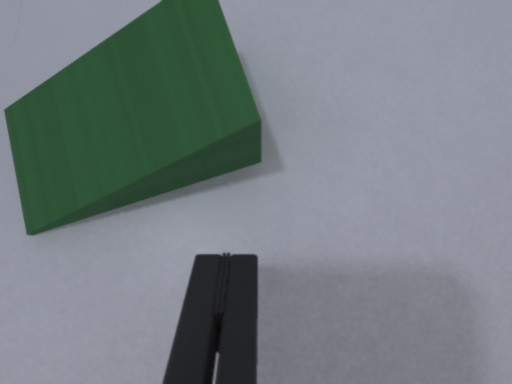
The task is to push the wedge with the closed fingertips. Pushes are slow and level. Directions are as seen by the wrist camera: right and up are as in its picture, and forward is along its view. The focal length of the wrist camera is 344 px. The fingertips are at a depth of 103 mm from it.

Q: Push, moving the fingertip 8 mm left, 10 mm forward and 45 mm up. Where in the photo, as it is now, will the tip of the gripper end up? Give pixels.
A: (205, 126)

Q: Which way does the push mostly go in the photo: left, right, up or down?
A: up

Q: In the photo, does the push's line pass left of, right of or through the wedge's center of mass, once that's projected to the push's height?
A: Right of it

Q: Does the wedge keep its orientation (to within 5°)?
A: No
